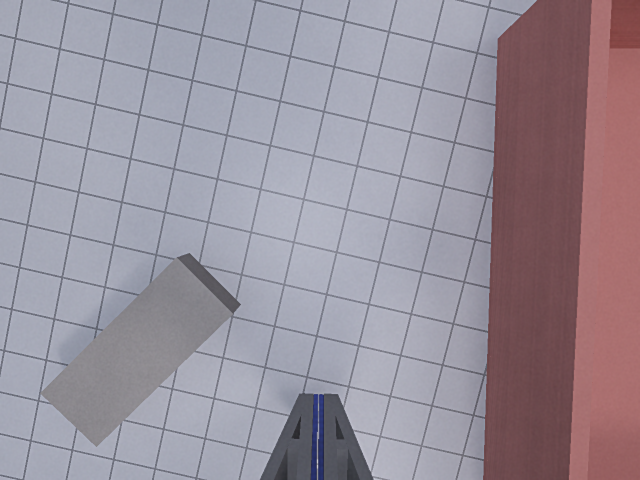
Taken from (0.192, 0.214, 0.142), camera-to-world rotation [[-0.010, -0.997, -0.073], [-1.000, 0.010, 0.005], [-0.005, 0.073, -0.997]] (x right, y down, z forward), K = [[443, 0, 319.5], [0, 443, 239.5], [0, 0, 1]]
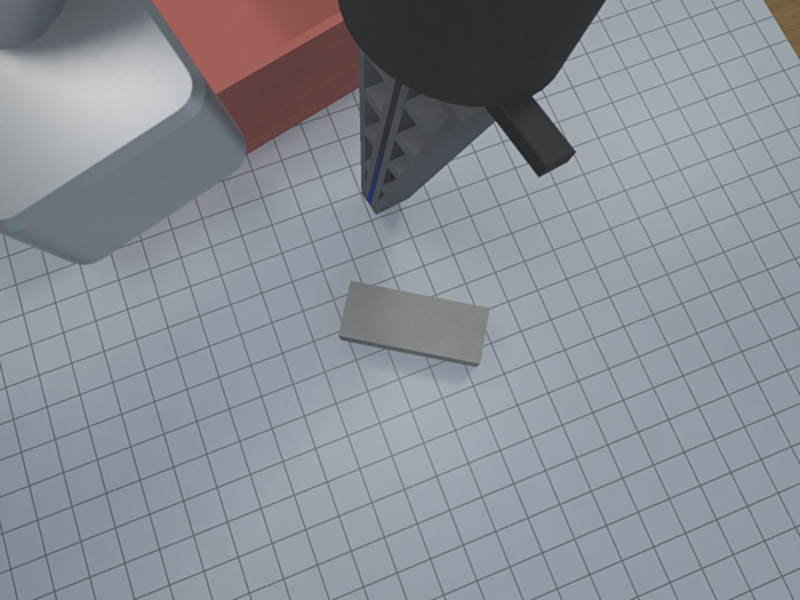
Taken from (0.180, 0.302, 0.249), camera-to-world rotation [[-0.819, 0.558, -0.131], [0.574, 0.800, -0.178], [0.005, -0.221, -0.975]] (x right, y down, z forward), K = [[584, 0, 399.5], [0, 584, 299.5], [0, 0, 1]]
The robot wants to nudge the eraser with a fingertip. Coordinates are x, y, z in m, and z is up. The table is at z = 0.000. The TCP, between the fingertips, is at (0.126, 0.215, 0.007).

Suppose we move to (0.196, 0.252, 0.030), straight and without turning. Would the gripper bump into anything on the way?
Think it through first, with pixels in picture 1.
Path of the gripper's tip: (318, 416) to (169, 190)
Height above the table: 0.007 m to 0.030 m
Nothing is in the way.
Answer: No
